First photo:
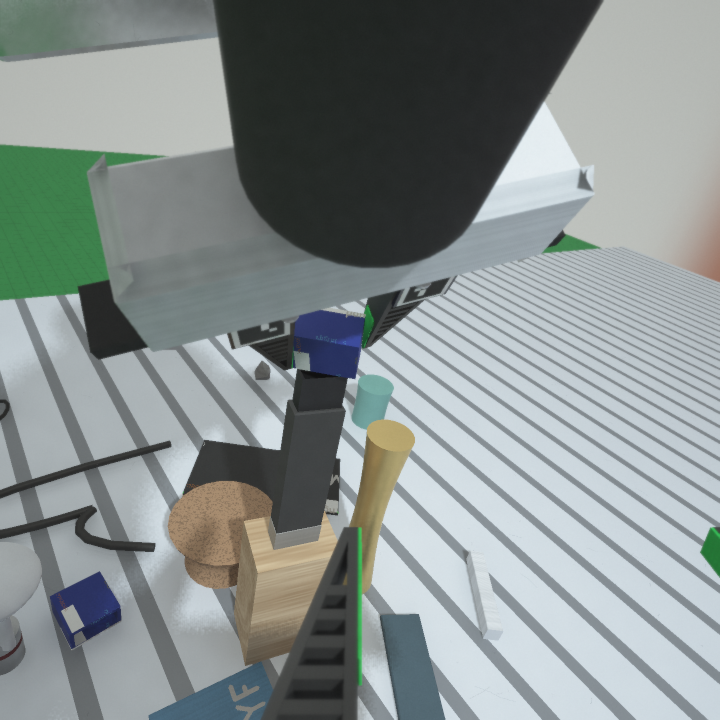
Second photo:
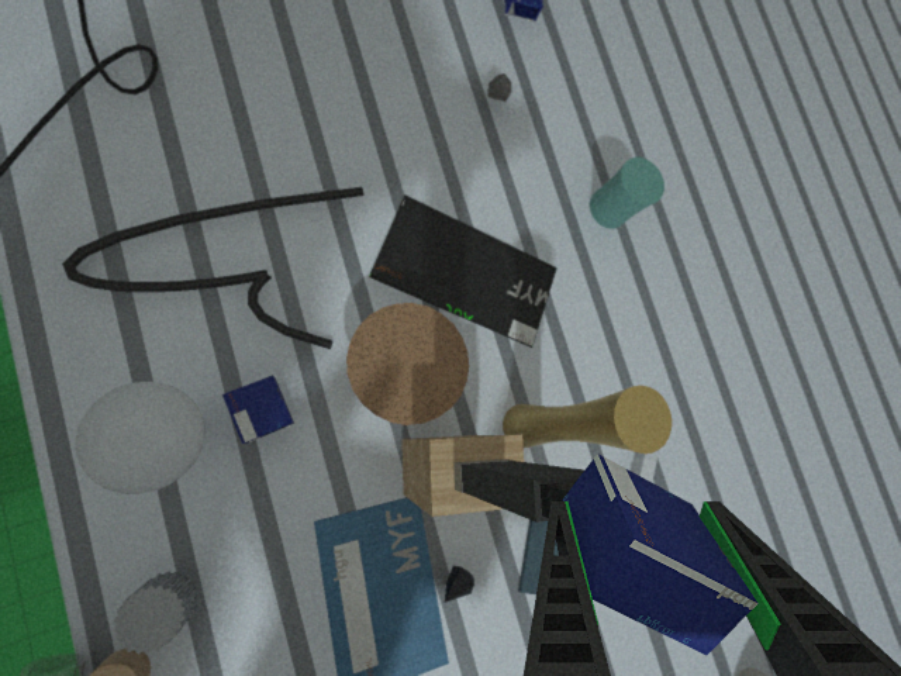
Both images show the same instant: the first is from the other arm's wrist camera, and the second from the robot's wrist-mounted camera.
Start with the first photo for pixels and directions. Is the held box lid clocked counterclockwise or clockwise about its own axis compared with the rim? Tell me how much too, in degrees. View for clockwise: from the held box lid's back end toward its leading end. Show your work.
Across its leading end, its midline runs from (296, 352) to (358, 364)
Matched to the rim, that would run from (296, 367) to (357, 350)
So it's rolled about 29° clockwise
Final answer: 29° clockwise
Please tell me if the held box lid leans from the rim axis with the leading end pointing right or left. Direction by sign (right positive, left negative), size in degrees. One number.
5
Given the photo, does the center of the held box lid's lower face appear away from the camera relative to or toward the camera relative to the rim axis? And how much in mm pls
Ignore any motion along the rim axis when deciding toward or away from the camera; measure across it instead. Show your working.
The first photo: leading end at (327, 358), rim at (322, 373)
The second photo: leading end at (626, 501), rim at (607, 504)
Let g be the gap along the axis, d the offset away from the first photo's camera, and s the offset to the right in the first photo
s ≈ 0.7 mm
In the first photo it looks 5.7 mm out along the axis: 0.85 g + 0.53 d = 5.7
In the second photo it looks -1.7 mm across the axis (down is positive): -0.99 d + 0.14 s = -1.7
Solving: g = 5.6 mm, d = 1.8 mm
Final answer: 1.8 mm away
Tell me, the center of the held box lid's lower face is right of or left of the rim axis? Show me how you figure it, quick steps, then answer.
Leading end at (327, 358), rim at (322, 373)
Gap along the axis ≈ 5.5 mm
Pushed straight on, it lands at (325, 370)
Its miss has a component of 1.9 px right
Scale that way ≈ 2.63 px/mm
Offset = 1.9 / 2.63 = 0.7 mm
Final answer: right
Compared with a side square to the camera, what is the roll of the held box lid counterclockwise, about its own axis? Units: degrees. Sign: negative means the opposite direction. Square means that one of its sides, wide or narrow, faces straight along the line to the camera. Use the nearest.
-12
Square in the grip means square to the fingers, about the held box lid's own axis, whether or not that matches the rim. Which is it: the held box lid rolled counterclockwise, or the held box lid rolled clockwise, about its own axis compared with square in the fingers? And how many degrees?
30° clockwise
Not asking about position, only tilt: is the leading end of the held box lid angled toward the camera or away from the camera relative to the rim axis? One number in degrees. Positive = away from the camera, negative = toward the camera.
34
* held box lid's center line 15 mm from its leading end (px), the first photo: (327, 339)
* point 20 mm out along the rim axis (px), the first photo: (331, 326)
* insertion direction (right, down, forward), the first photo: [-0.19, 0.85, 0.49]
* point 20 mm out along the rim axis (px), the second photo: (669, 519)
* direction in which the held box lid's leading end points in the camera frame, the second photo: [0.03, -0.31, 0.95]
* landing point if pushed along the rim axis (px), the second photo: (611, 497)
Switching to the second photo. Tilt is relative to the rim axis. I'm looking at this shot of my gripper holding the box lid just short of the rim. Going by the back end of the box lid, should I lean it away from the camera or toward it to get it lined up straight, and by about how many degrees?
Away from the camera, 11°
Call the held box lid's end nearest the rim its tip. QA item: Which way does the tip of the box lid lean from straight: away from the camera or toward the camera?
The tip leans 11° away from the camera.
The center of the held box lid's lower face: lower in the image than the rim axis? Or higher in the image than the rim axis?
higher
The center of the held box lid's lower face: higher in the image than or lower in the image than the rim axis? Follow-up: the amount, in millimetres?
1.7 mm higher
